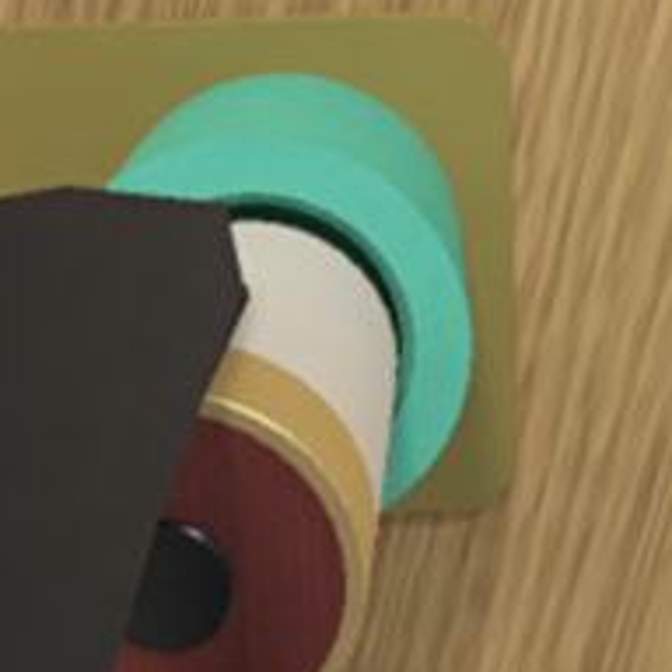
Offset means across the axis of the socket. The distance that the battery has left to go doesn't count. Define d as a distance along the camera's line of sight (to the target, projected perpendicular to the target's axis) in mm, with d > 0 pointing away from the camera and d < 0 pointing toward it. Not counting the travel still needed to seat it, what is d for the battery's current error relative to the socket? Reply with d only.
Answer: 1.4

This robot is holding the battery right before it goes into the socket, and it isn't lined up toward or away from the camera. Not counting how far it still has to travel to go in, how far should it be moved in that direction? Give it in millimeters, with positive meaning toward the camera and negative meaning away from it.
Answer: +1.4 mm

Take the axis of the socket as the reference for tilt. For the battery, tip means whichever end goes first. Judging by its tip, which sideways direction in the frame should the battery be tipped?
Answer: Left
